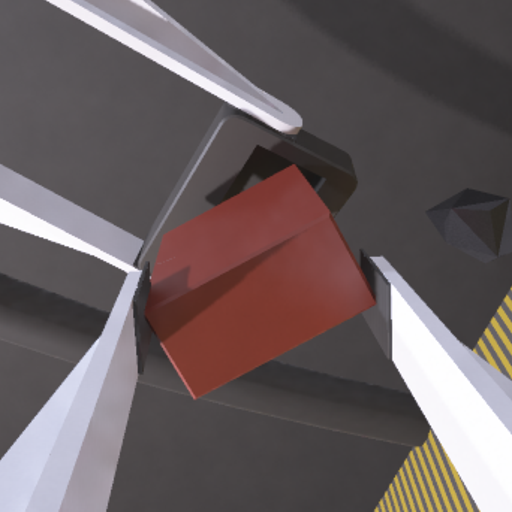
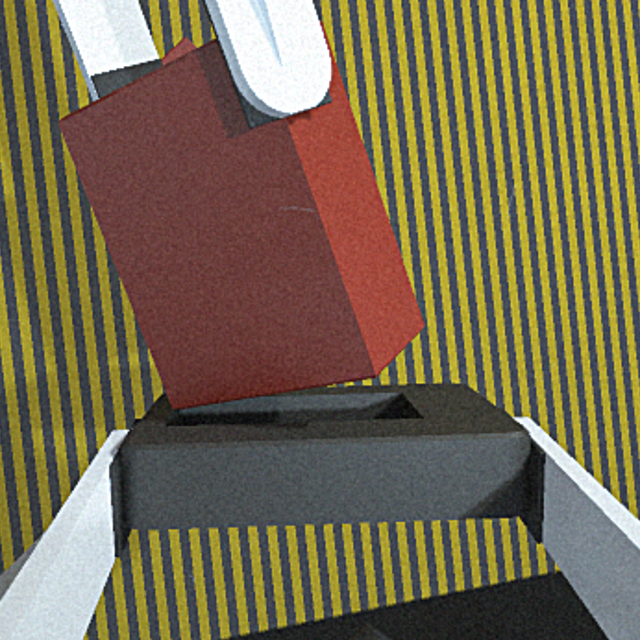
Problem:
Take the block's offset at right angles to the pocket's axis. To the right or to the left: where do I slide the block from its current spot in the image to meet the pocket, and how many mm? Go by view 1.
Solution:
To the right, 2.8 mm
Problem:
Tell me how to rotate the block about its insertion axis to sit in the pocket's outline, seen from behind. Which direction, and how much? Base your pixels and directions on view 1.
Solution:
Counterclockwise, 33 degrees
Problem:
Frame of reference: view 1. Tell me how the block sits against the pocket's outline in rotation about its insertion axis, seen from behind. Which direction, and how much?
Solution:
Clockwise, 33 degrees
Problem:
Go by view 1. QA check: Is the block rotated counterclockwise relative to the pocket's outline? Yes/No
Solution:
No
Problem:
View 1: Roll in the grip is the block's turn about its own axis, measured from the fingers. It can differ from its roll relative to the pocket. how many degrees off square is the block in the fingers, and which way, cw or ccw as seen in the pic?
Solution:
26° ccw
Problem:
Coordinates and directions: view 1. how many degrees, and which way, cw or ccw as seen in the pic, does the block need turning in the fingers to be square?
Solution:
26° cw
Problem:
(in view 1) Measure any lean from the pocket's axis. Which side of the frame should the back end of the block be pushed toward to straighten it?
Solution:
Left
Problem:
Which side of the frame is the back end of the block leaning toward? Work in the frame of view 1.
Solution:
Right
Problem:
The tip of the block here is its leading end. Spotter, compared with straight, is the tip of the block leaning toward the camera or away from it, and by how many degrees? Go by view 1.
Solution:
Away from the camera, 19°
